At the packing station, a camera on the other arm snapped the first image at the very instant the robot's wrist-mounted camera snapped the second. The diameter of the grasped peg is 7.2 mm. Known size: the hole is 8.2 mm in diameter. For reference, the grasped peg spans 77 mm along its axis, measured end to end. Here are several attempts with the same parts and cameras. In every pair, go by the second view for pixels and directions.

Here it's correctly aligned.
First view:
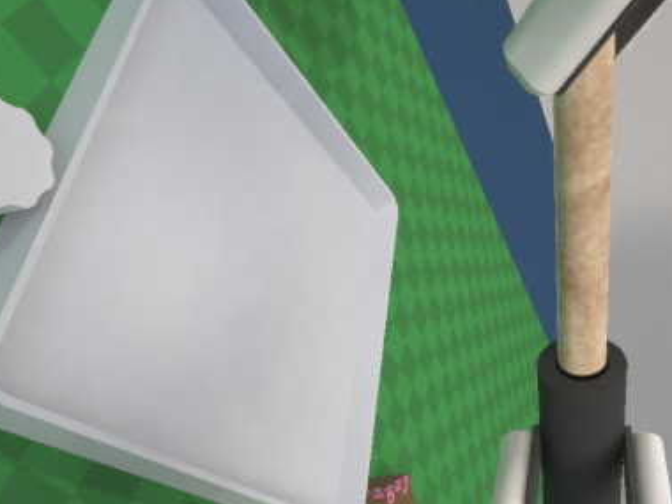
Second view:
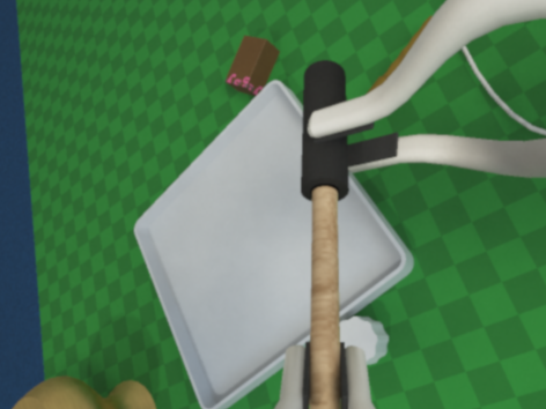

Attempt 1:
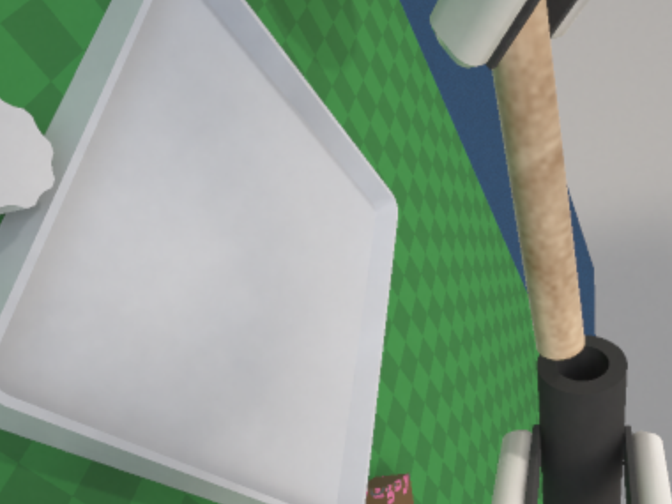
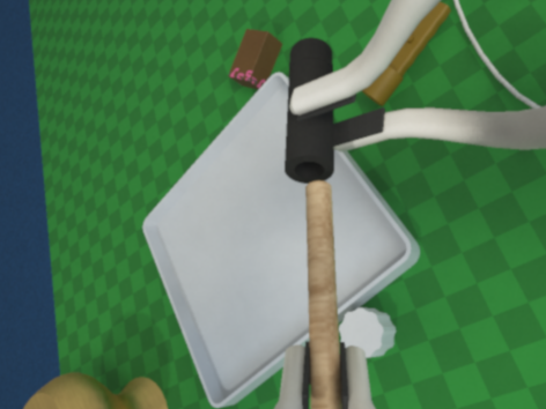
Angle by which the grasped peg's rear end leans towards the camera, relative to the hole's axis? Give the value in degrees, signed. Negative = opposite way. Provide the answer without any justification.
-5
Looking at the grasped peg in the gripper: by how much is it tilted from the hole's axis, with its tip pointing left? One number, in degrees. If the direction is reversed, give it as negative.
2
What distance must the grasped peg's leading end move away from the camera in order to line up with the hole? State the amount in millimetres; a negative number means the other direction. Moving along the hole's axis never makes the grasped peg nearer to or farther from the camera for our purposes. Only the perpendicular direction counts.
-2.0
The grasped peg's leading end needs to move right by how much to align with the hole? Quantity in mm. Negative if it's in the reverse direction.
-2.6
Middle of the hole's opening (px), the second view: [309, 170]
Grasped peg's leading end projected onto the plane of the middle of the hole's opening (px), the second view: [318, 174]
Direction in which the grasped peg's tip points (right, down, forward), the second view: [-0.01, -0.93, 0.37]

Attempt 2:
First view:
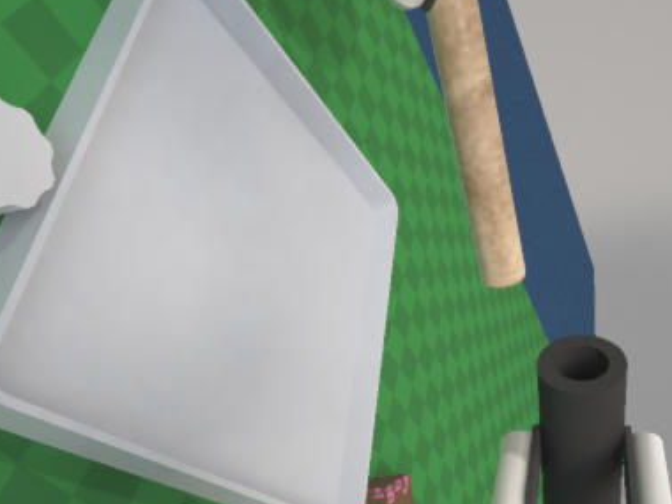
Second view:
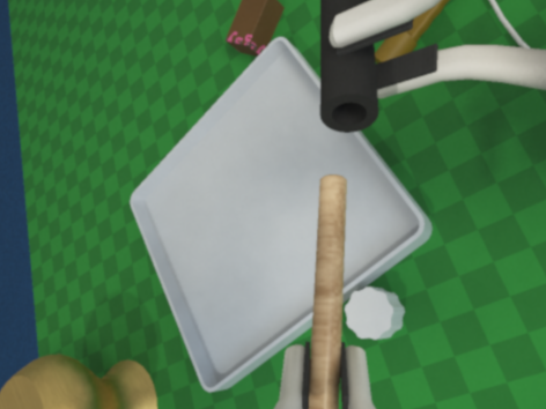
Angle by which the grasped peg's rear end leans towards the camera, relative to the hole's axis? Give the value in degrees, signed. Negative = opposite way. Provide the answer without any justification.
-10
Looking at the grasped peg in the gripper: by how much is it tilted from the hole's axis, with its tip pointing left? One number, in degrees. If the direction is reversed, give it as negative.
-3
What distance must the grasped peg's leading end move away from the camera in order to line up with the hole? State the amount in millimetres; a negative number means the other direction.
-16.9
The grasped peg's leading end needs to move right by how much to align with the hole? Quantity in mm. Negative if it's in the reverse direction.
4.2
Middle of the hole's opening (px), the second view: [349, 114]
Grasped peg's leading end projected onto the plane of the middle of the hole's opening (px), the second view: [333, 156]
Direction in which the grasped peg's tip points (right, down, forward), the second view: [0.07, -0.96, 0.25]
